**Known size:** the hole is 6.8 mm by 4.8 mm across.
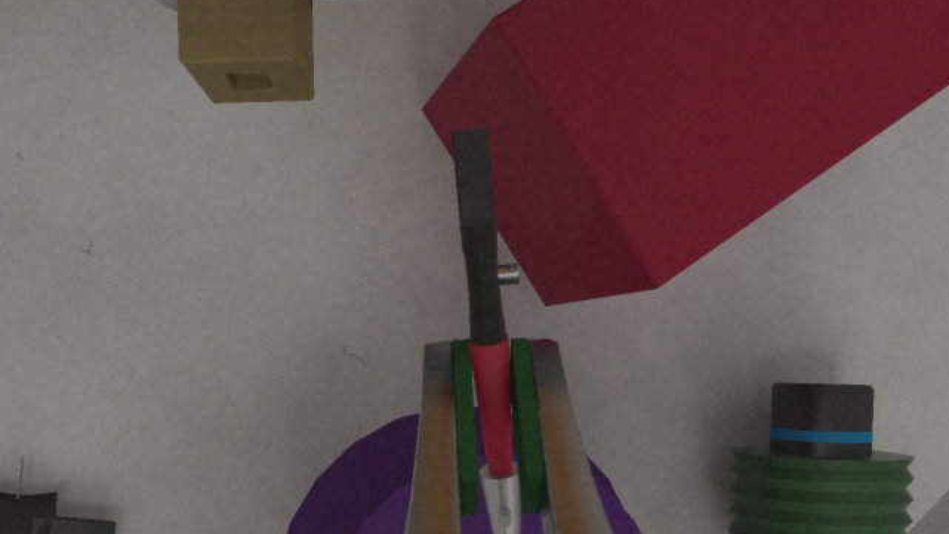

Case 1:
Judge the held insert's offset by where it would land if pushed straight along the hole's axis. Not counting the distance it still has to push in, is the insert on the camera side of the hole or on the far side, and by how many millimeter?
On the camera side, 6.6 mm.
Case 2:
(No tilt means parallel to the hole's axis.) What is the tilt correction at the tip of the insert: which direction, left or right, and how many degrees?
Right, 5.2°
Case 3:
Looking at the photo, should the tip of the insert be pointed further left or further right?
It should be pointed further right.
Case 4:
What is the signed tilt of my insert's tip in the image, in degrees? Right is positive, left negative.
-5.2°
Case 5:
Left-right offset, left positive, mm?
-25.0 mm
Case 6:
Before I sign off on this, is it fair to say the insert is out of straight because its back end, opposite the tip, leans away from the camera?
Yes
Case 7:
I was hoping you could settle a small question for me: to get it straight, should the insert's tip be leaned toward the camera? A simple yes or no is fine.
No
